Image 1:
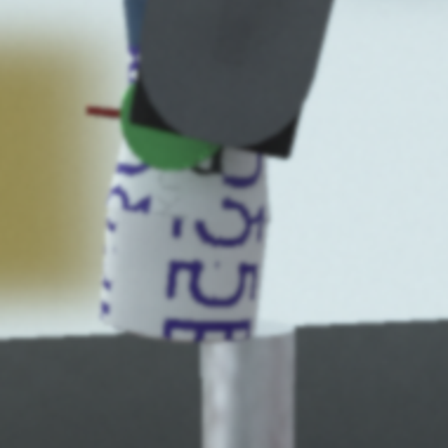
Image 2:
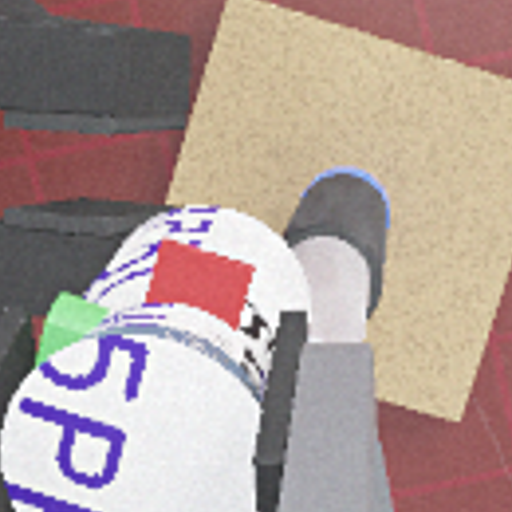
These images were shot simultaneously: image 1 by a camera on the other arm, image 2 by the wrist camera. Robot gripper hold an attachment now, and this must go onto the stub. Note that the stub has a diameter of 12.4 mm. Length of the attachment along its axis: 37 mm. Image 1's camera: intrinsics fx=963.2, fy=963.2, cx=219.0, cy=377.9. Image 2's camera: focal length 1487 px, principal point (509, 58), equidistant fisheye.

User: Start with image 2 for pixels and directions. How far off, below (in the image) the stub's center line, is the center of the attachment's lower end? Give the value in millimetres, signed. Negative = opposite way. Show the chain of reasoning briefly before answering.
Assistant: Leading end at (207, 306), stub at (290, 395)
Gap along the axis ≈ 1.7 mm
Pushed straight on, it lands at (210, 302)
Its miss has a component of 92.3 px toward the top of the picture
Scale that way ≈ 10.18 px/mm
Offset = 92.3 / 10.18 = 9.1 mm
Answer: -9.1
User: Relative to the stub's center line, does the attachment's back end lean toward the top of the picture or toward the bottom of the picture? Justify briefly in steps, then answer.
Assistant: Leading end at (207, 306)
30 mm back along its center line: (155, 428)
If it were straight, that would be at (155, 387)
The difference has a component of 41.6 px toward the bottom of the picture
At about 12.88 px/mm, that's 41.6 / 12.88 = 3.2 mm
Its back end leans asin(3.2 / 30) = 6° that way, so its leading end points toward the top of the picture
Answer: Down
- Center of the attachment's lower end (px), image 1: (178, 325)
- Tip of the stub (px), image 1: (248, 327)
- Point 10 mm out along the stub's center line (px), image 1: (248, 252)
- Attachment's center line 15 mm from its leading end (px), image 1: (190, 204)
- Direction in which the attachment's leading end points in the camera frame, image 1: [-0.10, 0.97, 0.23]
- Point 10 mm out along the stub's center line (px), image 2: (282, 424)
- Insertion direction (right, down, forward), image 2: [-0.07, -0.04, 1.00]
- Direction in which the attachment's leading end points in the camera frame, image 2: [-0.06, -0.15, 0.99]
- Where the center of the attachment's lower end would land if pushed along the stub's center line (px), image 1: (178, 338)
